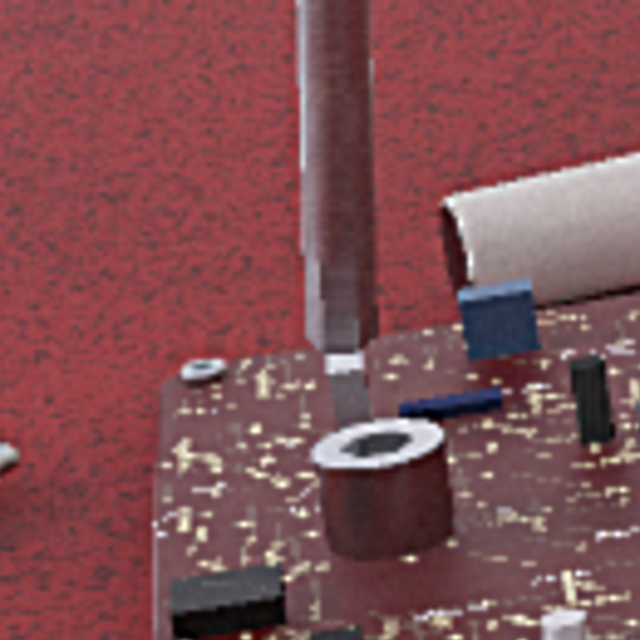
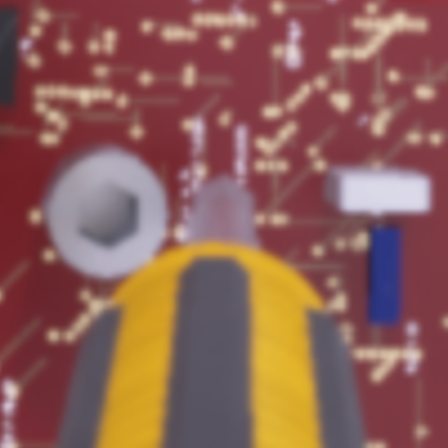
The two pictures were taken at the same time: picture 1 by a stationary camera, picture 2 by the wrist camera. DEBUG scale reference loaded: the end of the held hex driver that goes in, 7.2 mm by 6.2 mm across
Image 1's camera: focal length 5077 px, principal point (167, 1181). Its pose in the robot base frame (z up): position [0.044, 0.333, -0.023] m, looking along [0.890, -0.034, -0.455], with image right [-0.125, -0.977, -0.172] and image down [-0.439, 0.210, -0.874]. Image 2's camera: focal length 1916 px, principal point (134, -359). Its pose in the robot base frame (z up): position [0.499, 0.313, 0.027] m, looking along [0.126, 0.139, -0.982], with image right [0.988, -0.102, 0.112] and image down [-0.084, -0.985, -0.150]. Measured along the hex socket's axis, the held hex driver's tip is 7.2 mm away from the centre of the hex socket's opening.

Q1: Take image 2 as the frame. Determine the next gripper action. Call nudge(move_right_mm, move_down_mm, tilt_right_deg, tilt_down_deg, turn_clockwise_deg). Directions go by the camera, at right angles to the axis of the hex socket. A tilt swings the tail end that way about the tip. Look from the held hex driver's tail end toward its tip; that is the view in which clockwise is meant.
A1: nudge(-11.5, 1.7, 10, -7, -5)
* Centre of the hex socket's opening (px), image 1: (377, 443)
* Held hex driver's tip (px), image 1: (342, 341)
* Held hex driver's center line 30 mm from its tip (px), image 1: (335, 60)
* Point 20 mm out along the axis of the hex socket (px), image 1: (345, 249)
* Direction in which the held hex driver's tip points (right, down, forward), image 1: [0.04, 0.80, 0.60]
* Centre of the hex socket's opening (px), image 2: (108, 215)
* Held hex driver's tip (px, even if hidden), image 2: (221, 207)
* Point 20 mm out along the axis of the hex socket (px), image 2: (128, 244)
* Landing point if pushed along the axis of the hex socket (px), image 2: (211, 197)
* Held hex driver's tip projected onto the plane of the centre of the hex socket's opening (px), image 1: (353, 409)
